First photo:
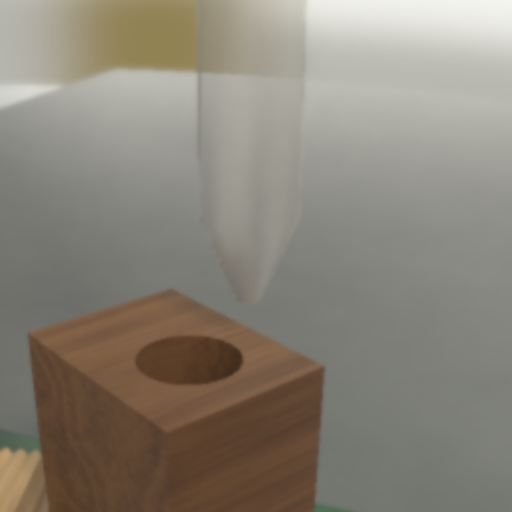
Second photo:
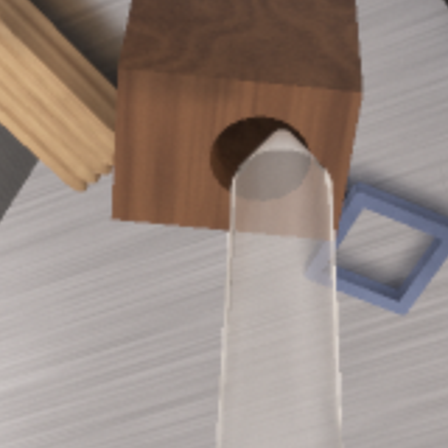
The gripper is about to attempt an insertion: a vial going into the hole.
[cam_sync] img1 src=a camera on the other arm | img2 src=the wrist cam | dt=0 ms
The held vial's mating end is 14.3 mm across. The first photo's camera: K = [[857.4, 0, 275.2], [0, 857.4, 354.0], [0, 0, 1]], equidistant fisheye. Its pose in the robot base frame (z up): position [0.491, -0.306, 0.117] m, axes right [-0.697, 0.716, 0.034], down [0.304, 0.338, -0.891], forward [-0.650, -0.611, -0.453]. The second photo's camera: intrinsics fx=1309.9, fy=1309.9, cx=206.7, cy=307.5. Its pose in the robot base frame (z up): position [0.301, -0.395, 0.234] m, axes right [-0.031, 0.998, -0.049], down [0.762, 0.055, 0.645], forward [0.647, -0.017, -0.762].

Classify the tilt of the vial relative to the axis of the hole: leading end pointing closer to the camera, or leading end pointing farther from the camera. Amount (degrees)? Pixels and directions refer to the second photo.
1.0 degrees closer
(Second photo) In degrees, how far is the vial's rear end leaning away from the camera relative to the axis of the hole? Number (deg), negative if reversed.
+1.0
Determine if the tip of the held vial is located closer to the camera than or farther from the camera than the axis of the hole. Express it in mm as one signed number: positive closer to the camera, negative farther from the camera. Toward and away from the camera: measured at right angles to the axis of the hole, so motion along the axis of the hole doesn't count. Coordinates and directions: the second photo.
+9.0
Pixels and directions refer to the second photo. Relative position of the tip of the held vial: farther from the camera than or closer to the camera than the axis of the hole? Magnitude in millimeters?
9.0 mm closer
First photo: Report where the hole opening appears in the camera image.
(189, 359)
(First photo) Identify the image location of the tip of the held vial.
(248, 298)
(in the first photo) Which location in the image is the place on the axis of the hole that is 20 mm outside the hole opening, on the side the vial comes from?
(188, 230)
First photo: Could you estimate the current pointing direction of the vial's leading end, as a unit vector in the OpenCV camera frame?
[-0.02, 0.89, 0.46]
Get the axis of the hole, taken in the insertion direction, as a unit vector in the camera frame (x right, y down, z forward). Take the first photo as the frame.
[-0.03, 0.89, 0.45]
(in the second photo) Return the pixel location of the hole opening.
(260, 159)
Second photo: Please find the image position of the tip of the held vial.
(282, 140)
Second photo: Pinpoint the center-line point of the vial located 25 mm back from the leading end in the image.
(281, 243)
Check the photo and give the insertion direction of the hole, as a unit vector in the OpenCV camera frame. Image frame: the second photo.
[0.05, -0.65, 0.76]
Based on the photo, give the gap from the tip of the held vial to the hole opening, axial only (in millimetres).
8.0
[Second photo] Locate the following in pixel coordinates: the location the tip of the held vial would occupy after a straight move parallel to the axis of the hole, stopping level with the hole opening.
(282, 111)
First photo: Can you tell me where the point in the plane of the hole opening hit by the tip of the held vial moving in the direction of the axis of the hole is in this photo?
(247, 347)
